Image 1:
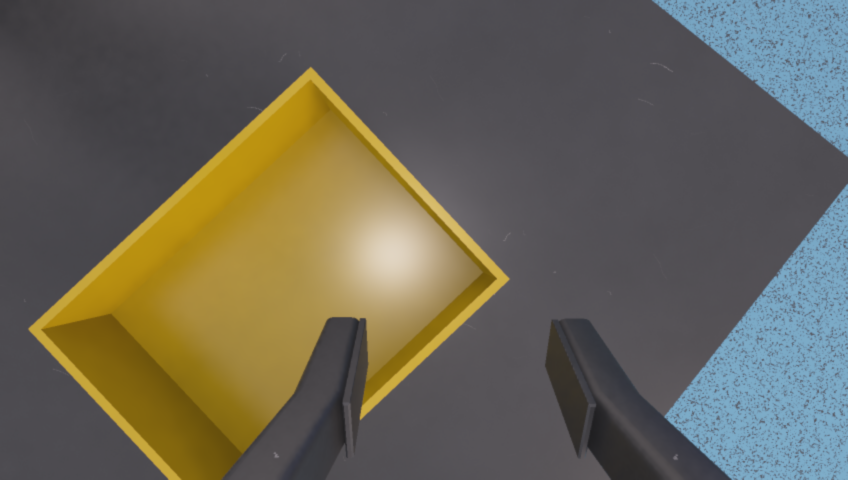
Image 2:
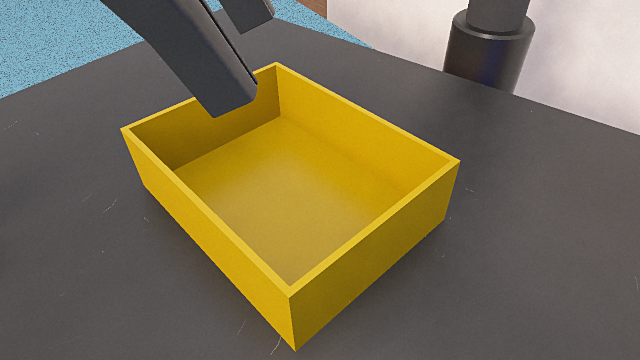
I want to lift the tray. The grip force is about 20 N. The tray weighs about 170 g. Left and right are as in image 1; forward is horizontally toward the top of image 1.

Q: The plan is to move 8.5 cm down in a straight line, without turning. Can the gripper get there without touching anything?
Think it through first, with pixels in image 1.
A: Path of the gripper's tip: (457, 342) to (442, 301)
Height above the table: 14.9 cm to 6.4 cm
Nothing is in the way.
Answer: Yes.
